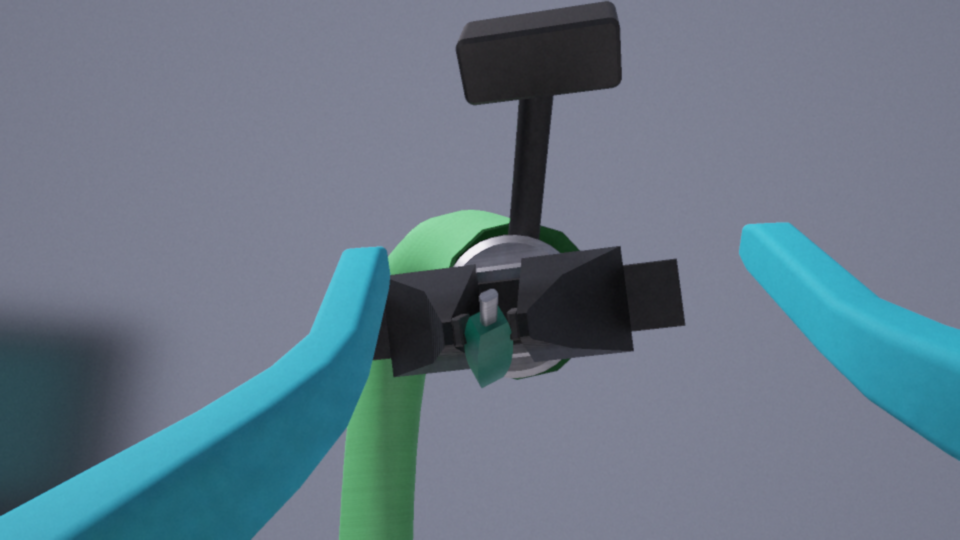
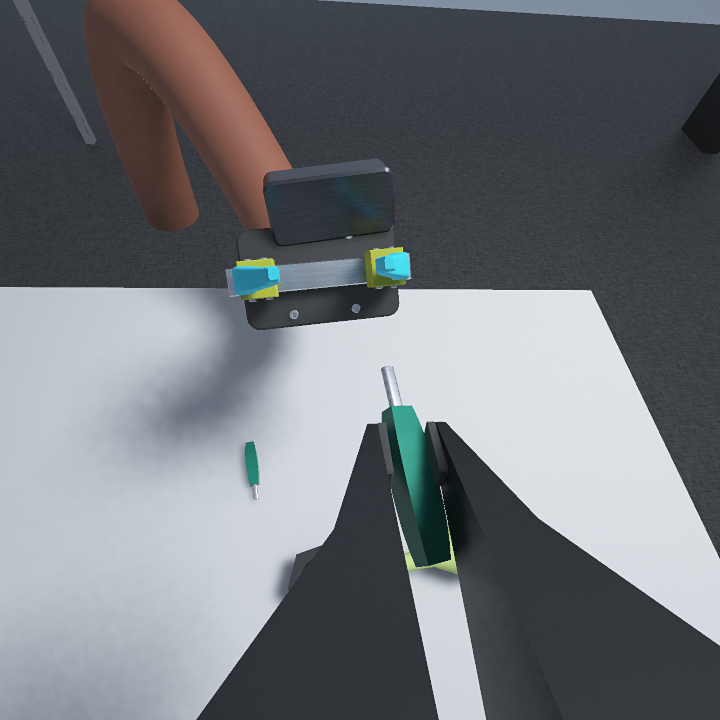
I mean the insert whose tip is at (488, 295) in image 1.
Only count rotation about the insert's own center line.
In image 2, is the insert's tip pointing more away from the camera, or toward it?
away
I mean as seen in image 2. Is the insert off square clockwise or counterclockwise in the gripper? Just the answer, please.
clockwise
